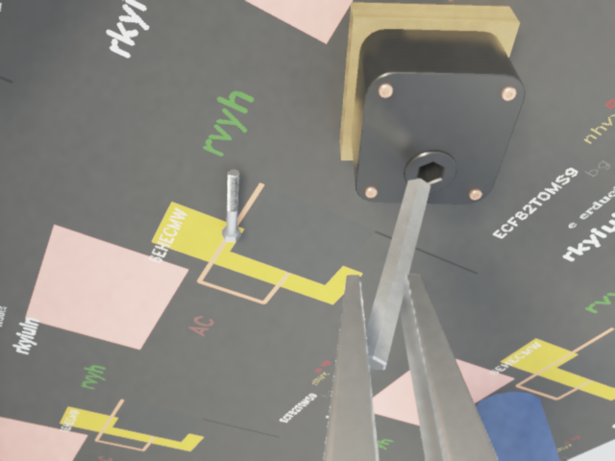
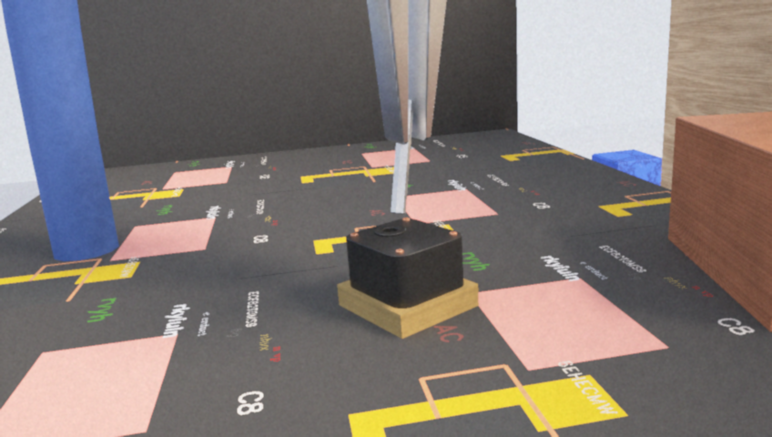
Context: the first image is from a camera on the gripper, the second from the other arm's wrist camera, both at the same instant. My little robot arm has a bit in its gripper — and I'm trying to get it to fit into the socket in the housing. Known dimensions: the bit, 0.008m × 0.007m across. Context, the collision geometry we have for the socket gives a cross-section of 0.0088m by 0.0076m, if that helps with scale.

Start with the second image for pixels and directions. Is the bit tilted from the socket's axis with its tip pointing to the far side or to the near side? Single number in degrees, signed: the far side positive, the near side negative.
-18
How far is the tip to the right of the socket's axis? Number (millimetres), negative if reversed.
+5
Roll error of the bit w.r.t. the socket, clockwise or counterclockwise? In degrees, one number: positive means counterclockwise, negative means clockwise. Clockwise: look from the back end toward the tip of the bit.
+1
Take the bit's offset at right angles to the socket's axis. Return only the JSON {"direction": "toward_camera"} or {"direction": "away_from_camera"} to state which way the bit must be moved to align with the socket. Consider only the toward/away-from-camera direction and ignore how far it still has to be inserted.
{"direction": "toward_camera"}
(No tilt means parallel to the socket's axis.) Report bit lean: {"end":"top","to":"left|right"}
{"end":"top","to":"right"}
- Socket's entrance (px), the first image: [430, 173]
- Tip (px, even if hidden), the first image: [418, 186]
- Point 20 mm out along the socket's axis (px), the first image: [441, 216]
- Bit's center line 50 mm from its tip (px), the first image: [381, 325]
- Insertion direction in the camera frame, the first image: [0.00, -0.71, 0.70]
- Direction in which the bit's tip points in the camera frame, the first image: [0.31, -0.78, 0.55]
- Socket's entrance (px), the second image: [390, 229]
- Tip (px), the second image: [398, 213]
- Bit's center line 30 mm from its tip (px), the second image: [402, 157]
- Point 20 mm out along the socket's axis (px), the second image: [387, 193]
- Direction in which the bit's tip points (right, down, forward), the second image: [-0.07, 1.00, -0.03]
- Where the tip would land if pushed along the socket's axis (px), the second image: [399, 227]
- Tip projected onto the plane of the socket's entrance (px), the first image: [415, 170]
